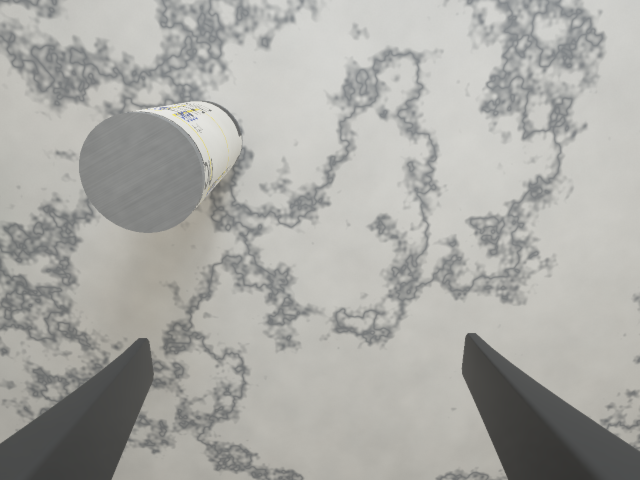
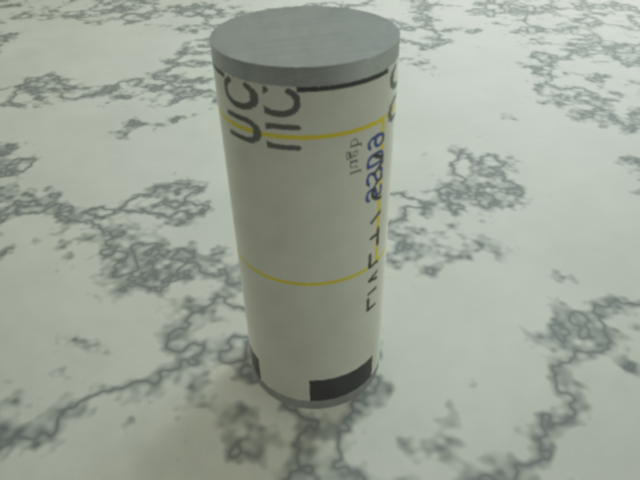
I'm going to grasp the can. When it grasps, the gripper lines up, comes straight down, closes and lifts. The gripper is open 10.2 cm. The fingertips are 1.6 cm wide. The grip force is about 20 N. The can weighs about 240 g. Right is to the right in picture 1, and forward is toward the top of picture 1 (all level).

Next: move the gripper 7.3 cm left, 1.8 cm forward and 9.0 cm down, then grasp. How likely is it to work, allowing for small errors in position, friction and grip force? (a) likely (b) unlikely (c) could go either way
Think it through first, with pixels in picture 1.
Open fingertips: (56, 224) and (263, 222)
Their height above the table: 11.4 cm
Way in: clear.
The fingers overlap it by 2.0 cm from their tips.
They meet a corner or a slope.
That's too steep for friction to hold.
Answer: b

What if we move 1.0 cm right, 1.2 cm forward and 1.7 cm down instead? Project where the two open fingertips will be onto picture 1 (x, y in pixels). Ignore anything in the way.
(192, 301) and (480, 297)

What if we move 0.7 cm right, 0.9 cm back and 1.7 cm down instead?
(188, 351) and (464, 346)

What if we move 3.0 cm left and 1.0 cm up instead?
(39, 378) and (376, 372)

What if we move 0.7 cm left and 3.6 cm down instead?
(161, 306) and (416, 302)

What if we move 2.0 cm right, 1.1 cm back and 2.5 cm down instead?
(227, 344) and (490, 340)

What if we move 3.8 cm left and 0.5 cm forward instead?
(30, 346) and (349, 341)

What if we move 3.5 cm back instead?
(163, 443) and (453, 437)
